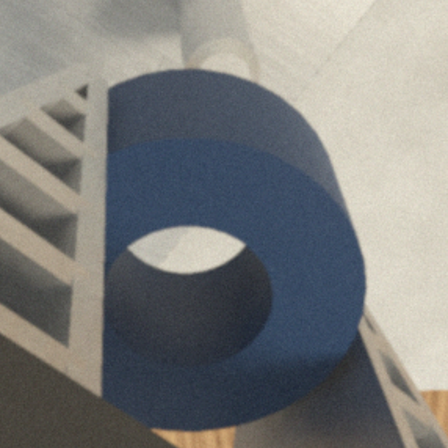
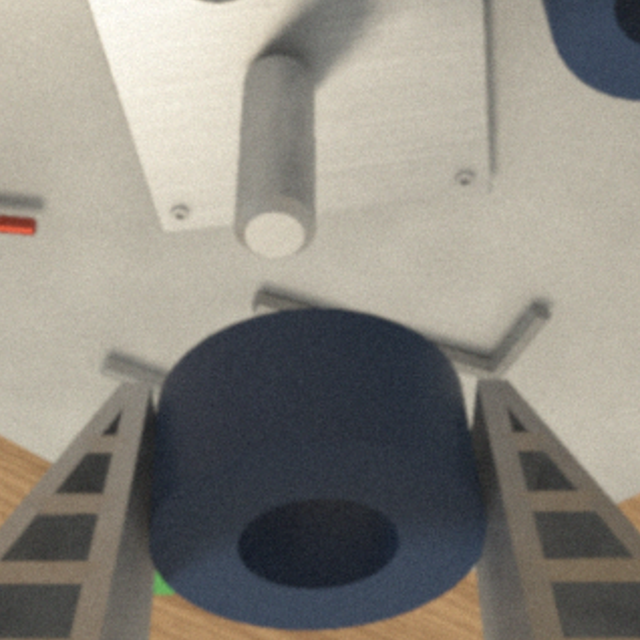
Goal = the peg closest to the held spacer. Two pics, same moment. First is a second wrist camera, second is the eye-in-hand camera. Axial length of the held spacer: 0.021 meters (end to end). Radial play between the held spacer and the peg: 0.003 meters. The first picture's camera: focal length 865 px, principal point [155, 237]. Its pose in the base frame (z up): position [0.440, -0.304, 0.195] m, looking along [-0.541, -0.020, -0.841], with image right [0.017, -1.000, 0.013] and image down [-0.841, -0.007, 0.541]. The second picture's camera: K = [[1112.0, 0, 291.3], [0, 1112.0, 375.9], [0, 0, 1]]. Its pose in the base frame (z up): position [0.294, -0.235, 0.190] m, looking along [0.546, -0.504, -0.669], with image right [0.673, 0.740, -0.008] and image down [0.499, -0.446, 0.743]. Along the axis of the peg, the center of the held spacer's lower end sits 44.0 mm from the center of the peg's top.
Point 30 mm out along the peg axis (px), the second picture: [271, 370]
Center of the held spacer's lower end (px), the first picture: [185, 212]
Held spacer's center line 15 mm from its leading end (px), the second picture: [316, 507]
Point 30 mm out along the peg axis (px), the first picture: [239, 157]
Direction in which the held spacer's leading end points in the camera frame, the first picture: [0.02, -0.52, 0.86]
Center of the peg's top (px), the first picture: [223, 79]
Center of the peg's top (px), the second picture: [274, 235]
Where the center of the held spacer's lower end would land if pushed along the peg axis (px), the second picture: [309, 204]
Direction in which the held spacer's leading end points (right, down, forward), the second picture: [-0.04, -0.74, 0.67]

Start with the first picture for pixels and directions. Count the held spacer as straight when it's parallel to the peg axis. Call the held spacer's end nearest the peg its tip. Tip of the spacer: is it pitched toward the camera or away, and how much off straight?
Away, 2°

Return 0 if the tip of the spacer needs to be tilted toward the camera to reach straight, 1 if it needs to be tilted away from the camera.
0
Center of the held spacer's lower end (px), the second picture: [310, 415]
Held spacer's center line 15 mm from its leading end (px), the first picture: [187, 273]
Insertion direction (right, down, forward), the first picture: [-0.01, -0.54, 0.84]
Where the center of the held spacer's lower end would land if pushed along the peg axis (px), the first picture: [175, 84]
